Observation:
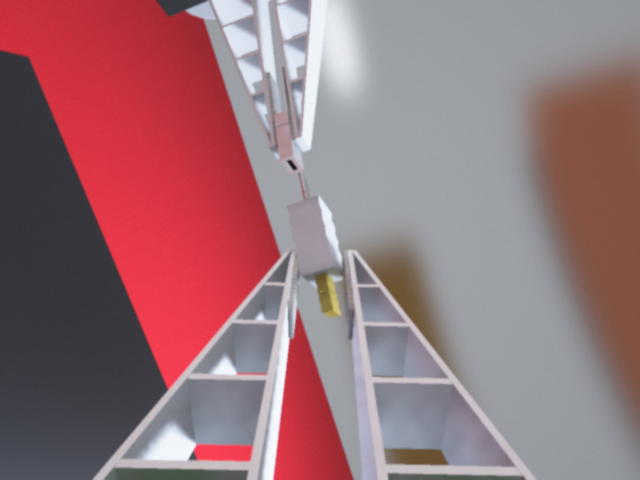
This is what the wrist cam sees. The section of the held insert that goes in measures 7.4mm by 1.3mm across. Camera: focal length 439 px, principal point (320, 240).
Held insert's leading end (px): (302, 176)
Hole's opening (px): (291, 165)
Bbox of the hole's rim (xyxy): [286, 160, 297, 170]
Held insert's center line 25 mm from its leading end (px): (314, 230)
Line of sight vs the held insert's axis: 58°
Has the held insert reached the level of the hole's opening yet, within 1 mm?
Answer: No
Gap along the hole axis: 10 mm
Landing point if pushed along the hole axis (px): (299, 155)
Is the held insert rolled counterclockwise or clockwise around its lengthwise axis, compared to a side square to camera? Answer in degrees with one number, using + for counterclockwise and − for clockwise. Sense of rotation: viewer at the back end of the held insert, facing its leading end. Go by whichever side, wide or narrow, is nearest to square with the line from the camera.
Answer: 13
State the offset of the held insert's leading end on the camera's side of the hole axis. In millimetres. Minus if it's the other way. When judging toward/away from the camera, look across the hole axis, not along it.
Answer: 7
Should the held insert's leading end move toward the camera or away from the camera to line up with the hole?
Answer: Away
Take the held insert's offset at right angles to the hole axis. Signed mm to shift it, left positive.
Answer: 4 mm
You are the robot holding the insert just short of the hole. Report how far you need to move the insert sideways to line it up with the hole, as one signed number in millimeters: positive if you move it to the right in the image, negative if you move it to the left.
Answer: -4 mm
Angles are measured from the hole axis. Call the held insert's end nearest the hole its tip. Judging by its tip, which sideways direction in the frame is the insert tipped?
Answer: Left
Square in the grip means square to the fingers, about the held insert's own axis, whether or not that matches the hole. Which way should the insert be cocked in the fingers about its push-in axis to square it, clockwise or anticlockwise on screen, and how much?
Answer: clockwise, 18°
